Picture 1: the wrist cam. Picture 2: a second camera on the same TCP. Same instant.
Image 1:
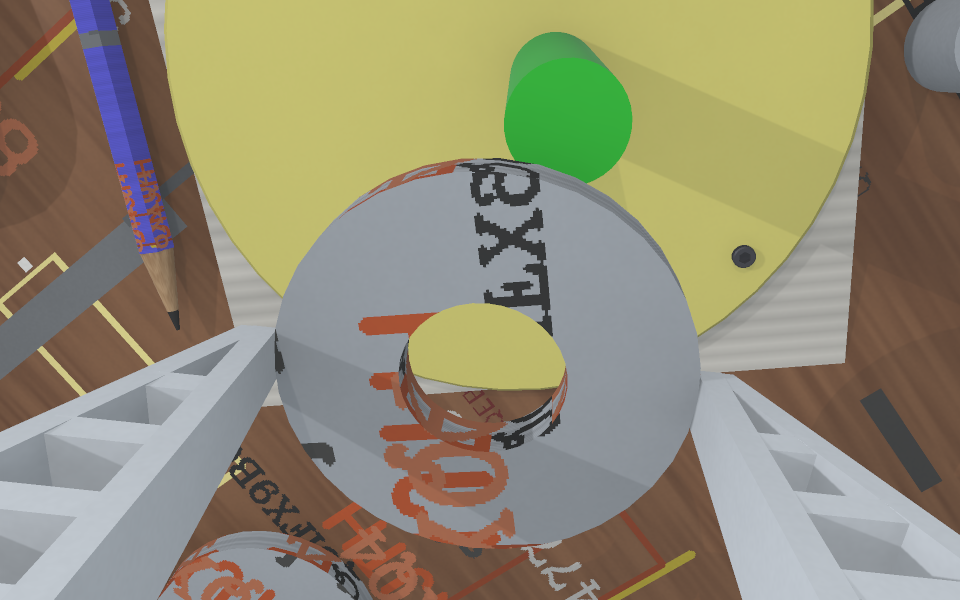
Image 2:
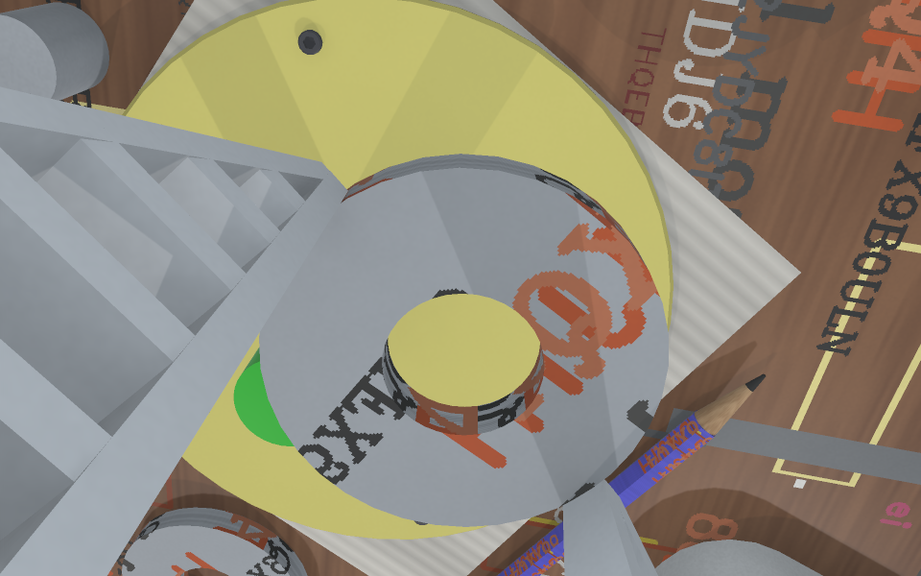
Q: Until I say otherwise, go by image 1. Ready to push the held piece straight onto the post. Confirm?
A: No. Swing the held piece's tail end 2.1 degrees right, pivoting on its leading end. Move the held piece 10.5 mm right and 29.1 mm closer to the camera. Then push it straight on.
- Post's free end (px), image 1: [567, 124]
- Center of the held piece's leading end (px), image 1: [486, 354]
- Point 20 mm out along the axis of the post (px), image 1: [578, 160]
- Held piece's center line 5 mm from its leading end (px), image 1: [483, 373]
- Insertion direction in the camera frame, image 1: [0.05, -0.39, 0.92]
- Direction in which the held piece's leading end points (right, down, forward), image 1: [0.09, -0.40, 0.91]
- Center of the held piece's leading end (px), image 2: [463, 342]
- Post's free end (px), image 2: [284, 403]
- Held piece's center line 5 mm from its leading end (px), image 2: [463, 360]
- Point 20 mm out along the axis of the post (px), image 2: [241, 487]
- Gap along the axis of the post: 4.8 mm
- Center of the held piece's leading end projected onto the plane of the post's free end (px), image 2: [465, 326]
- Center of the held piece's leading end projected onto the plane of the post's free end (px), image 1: [488, 339]
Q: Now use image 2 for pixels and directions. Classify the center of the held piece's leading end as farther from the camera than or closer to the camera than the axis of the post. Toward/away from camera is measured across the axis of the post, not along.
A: Closer
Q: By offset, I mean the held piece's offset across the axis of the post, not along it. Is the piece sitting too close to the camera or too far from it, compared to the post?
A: Too close
